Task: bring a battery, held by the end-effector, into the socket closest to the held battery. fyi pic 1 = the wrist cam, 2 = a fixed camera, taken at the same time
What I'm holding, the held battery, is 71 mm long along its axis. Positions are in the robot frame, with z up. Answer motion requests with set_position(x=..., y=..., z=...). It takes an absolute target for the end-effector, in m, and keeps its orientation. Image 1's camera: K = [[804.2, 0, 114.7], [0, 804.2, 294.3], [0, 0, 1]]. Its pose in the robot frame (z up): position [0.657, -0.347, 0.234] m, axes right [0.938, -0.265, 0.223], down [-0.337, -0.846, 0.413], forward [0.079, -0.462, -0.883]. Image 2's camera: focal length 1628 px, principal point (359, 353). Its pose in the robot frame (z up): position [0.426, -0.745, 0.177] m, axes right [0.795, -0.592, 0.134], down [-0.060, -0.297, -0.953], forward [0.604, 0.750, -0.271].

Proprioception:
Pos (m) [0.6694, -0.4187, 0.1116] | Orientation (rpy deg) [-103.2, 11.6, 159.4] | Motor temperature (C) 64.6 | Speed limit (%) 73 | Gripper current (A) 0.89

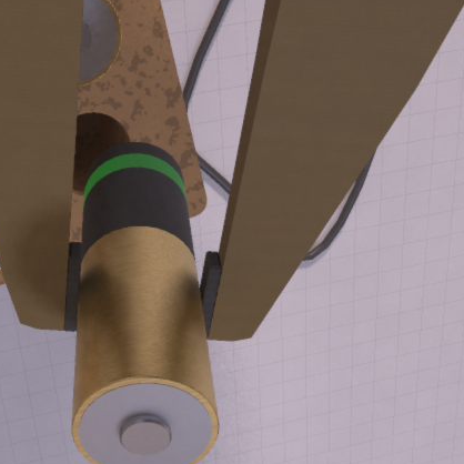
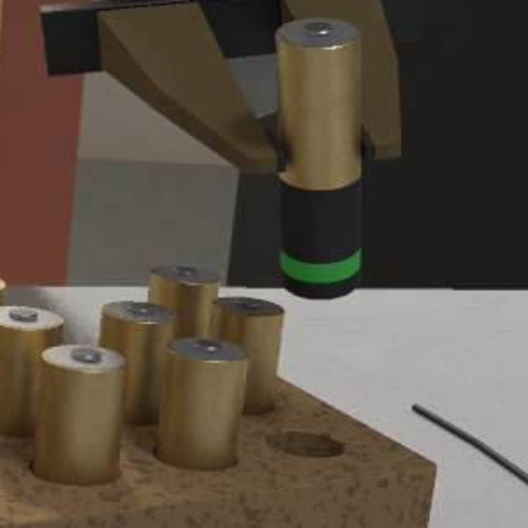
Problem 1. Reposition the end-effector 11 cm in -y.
set_position(x=0.6694, y=-0.5287, z=0.1116)

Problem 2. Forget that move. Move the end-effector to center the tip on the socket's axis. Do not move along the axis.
set_position(x=0.6679, y=-0.4232, z=0.1116)
